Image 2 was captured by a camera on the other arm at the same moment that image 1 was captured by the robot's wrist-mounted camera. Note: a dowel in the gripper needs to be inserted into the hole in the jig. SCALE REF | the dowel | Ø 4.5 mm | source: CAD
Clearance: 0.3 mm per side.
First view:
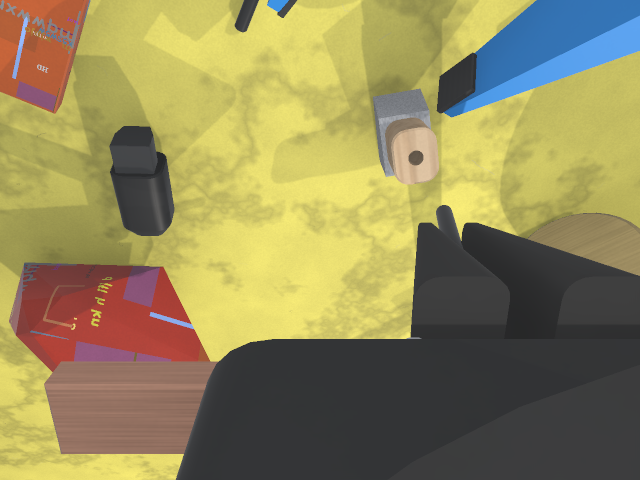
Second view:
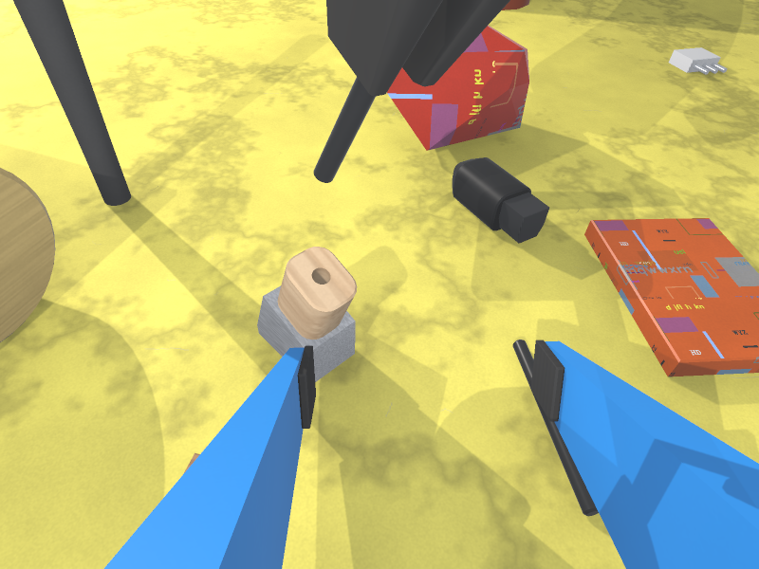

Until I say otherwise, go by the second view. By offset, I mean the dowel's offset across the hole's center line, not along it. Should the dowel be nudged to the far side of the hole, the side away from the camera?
No
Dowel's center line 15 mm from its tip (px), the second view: [347, 125]
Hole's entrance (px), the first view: [415, 158]
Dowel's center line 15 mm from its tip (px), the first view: [448, 229]
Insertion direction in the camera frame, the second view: [-0.29, 0.47, 0.83]
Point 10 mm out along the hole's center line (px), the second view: [328, 257]
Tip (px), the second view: [322, 176]
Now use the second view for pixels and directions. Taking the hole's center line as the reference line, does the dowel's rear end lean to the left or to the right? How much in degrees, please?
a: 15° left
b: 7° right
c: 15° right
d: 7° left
b
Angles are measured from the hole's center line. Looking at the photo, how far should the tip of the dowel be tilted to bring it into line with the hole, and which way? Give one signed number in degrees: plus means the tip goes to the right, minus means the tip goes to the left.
7°
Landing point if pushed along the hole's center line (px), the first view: [423, 179]
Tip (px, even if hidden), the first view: [443, 211]
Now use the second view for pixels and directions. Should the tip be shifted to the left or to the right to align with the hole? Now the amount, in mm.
Right, 7.3 mm
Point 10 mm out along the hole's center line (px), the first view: [420, 165]
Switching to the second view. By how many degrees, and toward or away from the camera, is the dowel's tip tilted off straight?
4 degrees, toward the camera.
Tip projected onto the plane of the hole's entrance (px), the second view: [299, 258]
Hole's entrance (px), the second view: [321, 276]
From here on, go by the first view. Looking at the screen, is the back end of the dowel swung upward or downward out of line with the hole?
upward
